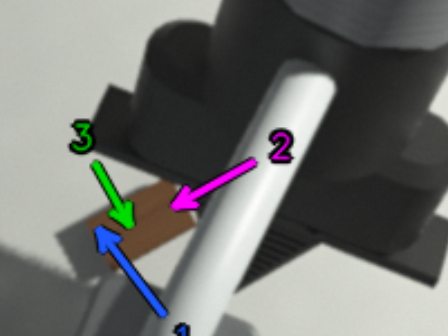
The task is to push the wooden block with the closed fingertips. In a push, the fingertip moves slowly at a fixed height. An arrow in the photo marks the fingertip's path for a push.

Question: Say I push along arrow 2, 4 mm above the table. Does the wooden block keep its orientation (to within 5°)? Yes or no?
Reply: Yes
